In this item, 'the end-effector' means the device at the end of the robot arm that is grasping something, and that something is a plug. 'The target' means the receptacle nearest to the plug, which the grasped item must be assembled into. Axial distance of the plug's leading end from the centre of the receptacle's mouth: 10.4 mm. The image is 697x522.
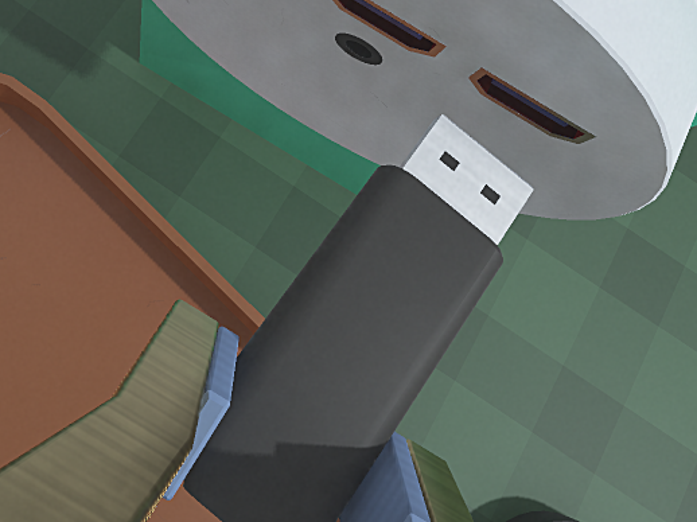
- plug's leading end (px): [481, 153]
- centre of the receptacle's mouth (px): [527, 108]
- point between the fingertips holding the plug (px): [288, 421]
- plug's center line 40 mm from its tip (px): [282, 440]
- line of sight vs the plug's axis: 67°
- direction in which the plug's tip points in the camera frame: [0.60, -0.72, 0.35]
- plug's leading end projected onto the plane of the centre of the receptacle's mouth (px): [516, 83]
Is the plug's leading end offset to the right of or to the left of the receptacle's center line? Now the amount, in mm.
left, 3 mm
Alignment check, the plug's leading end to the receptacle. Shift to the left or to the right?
right
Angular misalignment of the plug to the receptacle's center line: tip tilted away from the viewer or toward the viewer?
away
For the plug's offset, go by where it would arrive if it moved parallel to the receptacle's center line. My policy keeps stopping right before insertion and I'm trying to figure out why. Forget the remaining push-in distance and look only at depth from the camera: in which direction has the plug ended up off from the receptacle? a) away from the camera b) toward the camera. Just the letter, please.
b
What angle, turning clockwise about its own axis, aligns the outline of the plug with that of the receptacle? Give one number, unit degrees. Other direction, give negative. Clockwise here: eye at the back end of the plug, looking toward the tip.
-2
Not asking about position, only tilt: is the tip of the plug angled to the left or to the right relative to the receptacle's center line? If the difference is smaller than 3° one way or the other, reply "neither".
right
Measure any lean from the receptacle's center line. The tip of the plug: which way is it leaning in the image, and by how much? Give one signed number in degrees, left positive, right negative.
-7°
